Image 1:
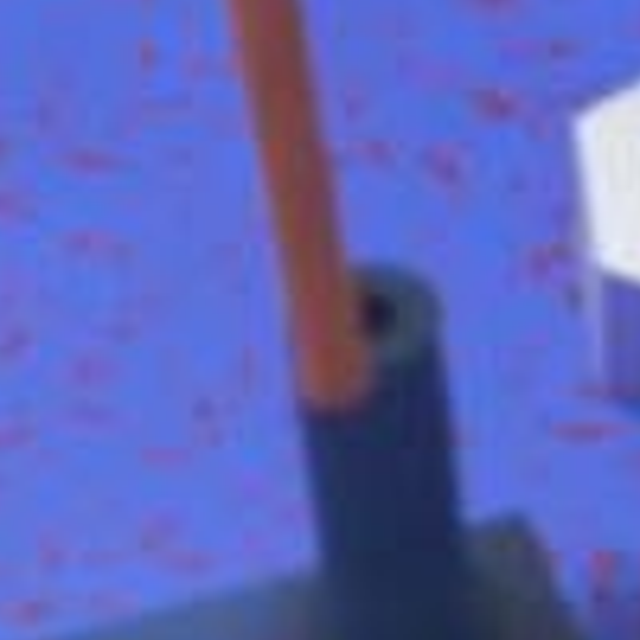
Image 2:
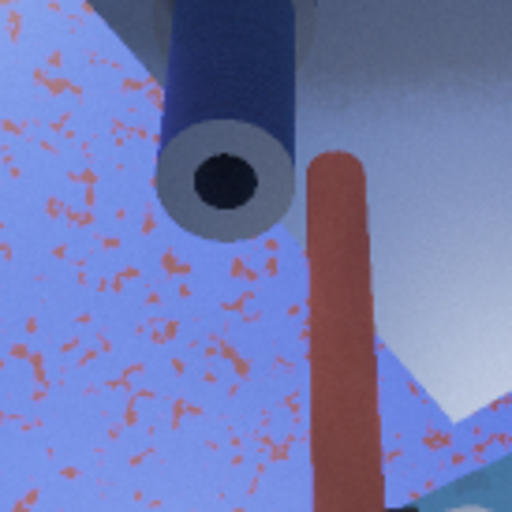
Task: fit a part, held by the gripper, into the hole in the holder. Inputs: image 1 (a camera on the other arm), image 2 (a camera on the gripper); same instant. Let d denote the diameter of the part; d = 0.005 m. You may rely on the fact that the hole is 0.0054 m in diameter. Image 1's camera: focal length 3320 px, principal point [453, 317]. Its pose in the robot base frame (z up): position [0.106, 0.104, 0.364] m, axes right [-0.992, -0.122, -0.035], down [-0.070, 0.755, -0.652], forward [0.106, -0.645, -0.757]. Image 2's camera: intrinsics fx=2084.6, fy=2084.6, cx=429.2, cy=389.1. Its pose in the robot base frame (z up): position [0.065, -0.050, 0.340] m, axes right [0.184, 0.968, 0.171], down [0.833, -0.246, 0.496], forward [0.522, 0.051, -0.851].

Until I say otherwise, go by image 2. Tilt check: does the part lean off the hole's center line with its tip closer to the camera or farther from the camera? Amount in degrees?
2° closer
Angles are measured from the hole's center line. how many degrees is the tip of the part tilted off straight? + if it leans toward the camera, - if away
+2°
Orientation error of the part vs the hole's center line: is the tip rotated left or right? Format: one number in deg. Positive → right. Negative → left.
0
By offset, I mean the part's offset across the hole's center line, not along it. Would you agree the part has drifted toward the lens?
Yes
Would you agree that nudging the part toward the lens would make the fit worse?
Yes
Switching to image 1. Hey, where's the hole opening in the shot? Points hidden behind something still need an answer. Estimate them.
[362, 314]
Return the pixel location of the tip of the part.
[335, 382]
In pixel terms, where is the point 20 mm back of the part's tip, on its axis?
[294, 164]
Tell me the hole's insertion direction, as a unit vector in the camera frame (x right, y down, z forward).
[0.08, 0.75, 0.66]
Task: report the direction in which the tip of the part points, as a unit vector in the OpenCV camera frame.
[0.12, 0.75, 0.65]
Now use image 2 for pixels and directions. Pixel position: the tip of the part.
[335, 176]
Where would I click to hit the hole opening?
[225, 182]
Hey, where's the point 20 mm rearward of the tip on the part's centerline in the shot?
[341, 313]
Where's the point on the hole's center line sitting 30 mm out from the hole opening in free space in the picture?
[214, 384]
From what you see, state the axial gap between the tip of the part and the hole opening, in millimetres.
1.8
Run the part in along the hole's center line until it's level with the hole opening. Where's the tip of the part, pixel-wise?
[335, 165]
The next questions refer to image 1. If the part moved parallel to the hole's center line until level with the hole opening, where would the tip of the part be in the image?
[337, 400]
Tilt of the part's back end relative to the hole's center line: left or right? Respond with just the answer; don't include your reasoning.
left
